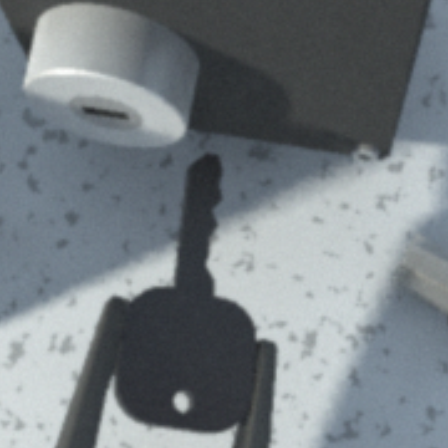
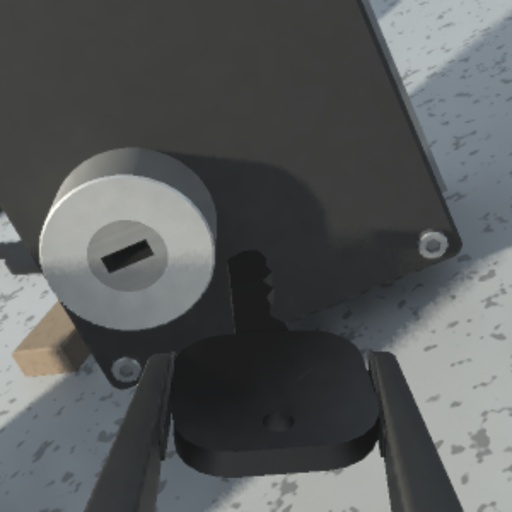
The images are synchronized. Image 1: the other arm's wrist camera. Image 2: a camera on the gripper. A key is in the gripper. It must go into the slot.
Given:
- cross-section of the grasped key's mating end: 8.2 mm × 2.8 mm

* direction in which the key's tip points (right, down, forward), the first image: [0.11, -0.99, 0.12]
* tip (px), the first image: (210,156)
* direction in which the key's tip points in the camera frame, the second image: [-0.11, -0.34, 0.94]

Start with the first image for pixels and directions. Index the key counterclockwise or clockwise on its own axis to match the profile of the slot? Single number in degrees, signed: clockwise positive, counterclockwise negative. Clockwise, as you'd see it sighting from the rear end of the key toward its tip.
-24

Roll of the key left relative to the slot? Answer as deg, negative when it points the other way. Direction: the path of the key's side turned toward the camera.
-24
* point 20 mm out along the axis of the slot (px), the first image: (85,214)

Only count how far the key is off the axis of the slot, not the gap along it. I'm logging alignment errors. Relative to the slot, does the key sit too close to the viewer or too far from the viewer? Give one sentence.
It sits too far from the viewer.
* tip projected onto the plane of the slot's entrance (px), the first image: (212,148)
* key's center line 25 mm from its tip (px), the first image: (196,279)
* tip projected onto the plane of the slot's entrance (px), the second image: (250,253)
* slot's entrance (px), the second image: (127,256)

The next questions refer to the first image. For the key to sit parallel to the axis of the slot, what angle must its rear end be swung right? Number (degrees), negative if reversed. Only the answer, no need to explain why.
-4

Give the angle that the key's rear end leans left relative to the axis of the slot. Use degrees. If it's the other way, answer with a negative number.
-4
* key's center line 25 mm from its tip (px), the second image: (262,333)
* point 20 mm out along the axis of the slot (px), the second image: (113,317)
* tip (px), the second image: (250,257)
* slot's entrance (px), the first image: (105,113)
